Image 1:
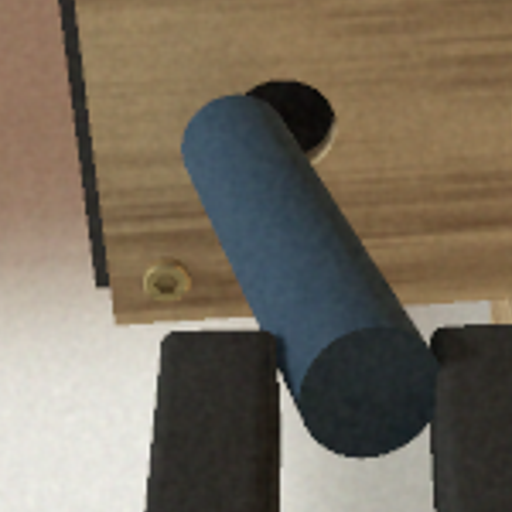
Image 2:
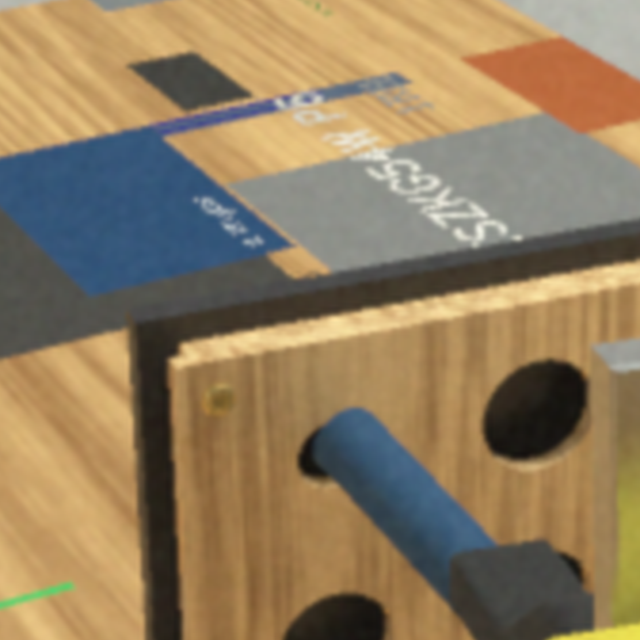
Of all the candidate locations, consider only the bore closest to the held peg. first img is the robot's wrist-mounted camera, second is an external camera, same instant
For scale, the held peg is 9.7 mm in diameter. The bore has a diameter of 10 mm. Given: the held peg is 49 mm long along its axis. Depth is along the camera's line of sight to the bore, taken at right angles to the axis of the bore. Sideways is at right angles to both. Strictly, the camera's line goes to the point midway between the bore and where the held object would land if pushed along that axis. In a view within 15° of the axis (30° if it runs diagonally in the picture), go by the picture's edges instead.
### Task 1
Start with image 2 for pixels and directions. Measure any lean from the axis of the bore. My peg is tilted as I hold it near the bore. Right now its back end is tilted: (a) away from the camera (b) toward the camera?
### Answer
a
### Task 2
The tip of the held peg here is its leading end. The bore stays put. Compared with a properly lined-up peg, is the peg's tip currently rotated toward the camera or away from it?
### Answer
The tip is rotated 13° toward the camera.
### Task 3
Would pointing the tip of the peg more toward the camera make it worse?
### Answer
Yes
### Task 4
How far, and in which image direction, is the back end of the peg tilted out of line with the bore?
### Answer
4° to the right
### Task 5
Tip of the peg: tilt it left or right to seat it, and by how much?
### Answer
Right by 4°
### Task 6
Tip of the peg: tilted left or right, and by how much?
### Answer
Left by 4°
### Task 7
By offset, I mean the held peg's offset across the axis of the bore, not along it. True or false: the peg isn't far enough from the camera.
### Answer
True
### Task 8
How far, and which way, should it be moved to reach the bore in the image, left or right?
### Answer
3 mm left
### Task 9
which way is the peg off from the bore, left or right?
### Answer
right
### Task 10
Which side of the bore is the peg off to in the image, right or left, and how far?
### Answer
Right, 3 mm
